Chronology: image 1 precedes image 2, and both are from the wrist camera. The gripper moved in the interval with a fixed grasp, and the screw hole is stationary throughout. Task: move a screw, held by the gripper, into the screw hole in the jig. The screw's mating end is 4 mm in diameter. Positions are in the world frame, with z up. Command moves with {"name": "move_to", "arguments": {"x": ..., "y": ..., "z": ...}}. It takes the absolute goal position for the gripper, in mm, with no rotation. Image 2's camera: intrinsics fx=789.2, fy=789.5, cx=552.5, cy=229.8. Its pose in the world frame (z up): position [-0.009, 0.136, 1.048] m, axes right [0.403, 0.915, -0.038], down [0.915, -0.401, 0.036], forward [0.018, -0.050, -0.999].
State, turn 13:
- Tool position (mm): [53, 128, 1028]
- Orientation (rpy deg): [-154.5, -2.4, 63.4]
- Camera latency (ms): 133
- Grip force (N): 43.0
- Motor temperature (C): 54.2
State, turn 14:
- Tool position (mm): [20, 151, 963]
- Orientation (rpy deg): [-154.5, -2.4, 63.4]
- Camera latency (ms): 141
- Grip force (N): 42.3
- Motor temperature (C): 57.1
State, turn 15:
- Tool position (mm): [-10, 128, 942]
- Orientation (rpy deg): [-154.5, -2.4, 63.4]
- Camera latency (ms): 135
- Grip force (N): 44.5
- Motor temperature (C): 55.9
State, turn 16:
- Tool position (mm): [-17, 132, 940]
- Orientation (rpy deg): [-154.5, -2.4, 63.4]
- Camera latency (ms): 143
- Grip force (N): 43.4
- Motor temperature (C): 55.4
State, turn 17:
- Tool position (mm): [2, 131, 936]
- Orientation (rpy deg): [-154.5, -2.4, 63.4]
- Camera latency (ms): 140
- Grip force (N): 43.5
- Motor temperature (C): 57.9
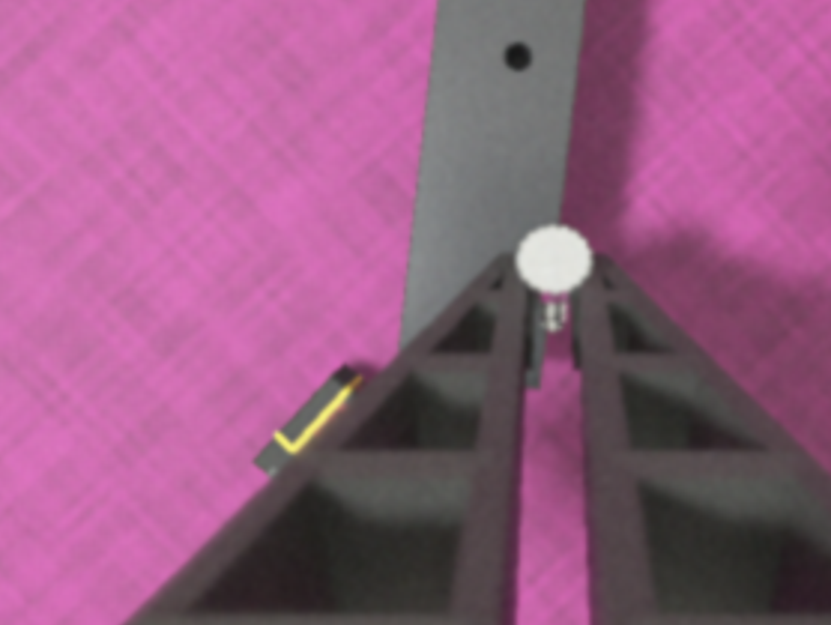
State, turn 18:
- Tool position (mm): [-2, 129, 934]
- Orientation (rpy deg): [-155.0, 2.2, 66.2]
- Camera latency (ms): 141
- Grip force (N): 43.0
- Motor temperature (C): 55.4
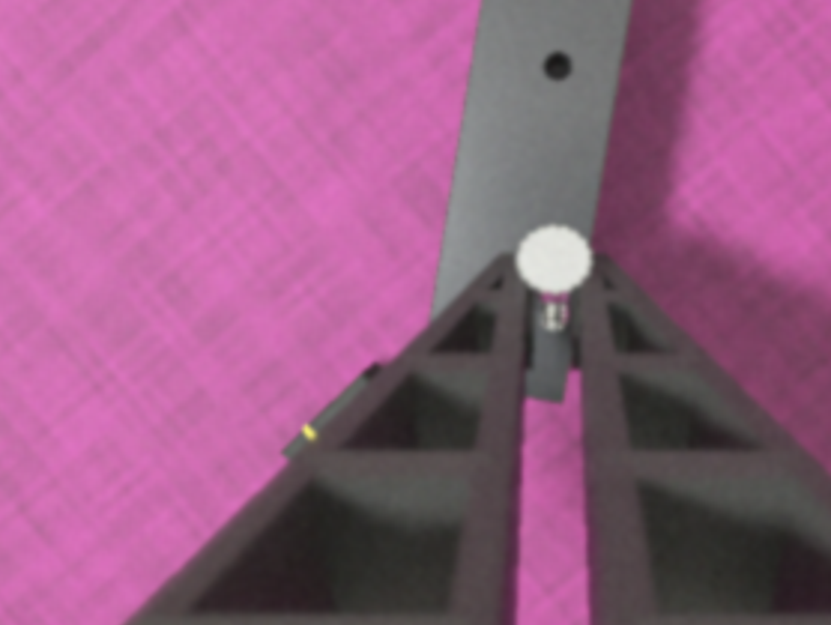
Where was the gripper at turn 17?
[2, 131, 936]
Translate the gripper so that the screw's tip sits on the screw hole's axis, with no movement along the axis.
{"name": "move_to", "arguments": {"x": -38, "y": 145, "z": 934}}
